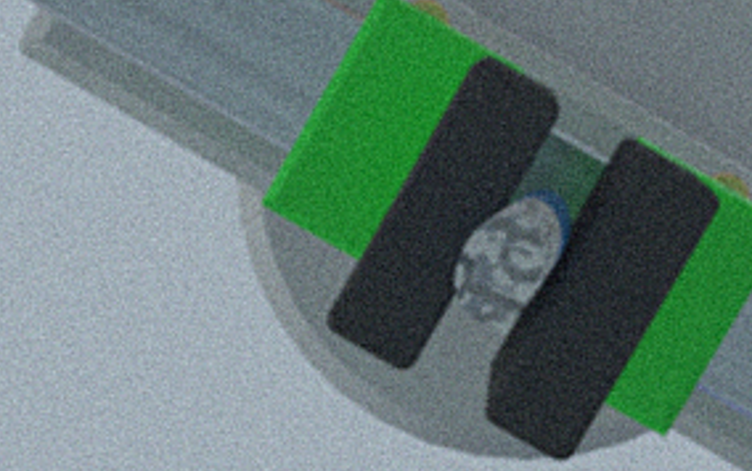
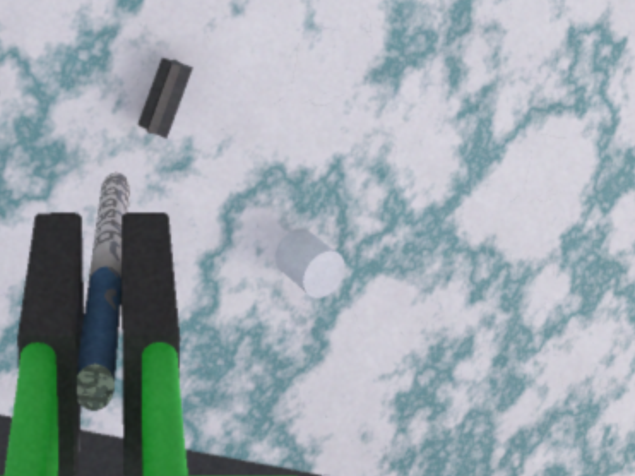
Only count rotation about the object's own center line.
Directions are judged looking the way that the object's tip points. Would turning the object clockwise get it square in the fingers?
No

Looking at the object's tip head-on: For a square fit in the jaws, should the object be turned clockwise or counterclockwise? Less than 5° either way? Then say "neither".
Clockwise

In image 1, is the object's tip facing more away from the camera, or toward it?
Toward

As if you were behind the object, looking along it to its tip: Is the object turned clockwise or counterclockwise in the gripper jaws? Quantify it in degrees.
7° clockwise

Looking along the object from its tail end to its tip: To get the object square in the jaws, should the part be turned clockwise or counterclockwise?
Counterclockwise
